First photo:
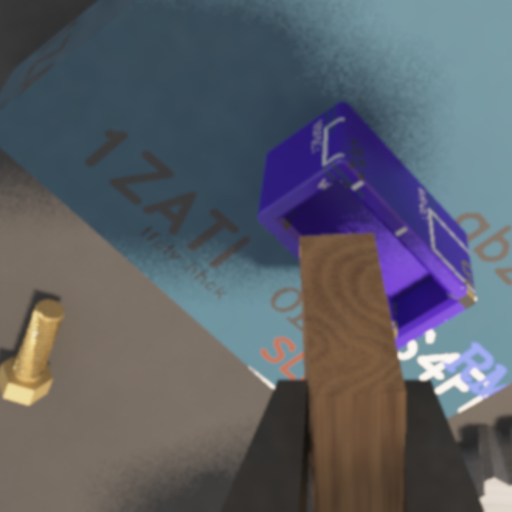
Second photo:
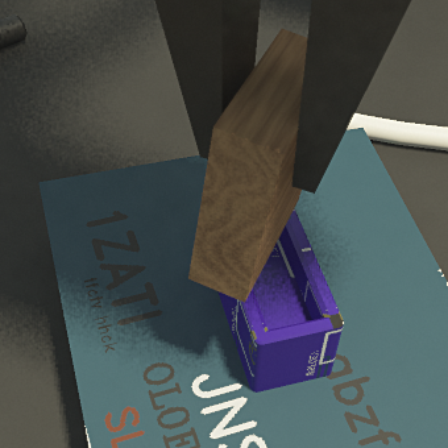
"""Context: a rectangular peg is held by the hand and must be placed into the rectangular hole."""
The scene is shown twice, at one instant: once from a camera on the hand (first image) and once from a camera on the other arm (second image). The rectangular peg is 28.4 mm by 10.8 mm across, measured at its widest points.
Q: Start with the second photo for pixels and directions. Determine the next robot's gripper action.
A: Tilt the rectangular peg's rear end 6.3° left and 2.0° to the near side, pivoting on its leading end. Twist it 38.4° counterclockwise, as seen from its rear end. Shift the rectangular peg 5.6 mm right and 1.7 mm to the far side. Then slide it straight in.
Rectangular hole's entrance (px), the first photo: [369, 261]
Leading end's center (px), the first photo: [338, 315]
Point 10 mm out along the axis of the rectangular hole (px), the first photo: [370, 302]
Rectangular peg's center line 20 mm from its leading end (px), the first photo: [349, 404]
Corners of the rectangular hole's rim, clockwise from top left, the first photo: [282, 220], [339, 182], [452, 300], [397, 333]
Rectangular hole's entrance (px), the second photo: [273, 262]
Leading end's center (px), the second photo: [246, 237]
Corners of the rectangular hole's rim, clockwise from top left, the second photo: [226, 214], [278, 204], [324, 315], [268, 327]
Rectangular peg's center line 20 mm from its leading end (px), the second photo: [265, 157]
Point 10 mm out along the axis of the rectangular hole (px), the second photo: [277, 228]
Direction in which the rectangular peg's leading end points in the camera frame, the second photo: [-0.16, 0.61, 0.77]
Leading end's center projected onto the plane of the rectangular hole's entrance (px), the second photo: [244, 266]
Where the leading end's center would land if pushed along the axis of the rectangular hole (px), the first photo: [339, 278]

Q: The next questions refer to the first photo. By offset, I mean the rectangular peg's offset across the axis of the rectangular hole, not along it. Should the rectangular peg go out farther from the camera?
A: No

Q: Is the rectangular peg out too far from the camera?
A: Yes

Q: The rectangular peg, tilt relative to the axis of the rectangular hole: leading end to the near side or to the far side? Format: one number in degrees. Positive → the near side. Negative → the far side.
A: -3.8
